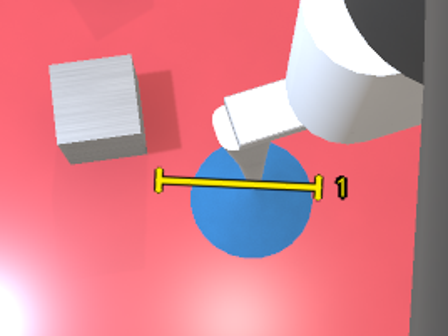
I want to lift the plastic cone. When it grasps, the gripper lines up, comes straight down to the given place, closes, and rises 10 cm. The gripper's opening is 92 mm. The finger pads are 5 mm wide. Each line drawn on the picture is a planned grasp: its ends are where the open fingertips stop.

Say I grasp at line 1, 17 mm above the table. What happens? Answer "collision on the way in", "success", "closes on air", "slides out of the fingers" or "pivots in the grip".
slides out of the fingers
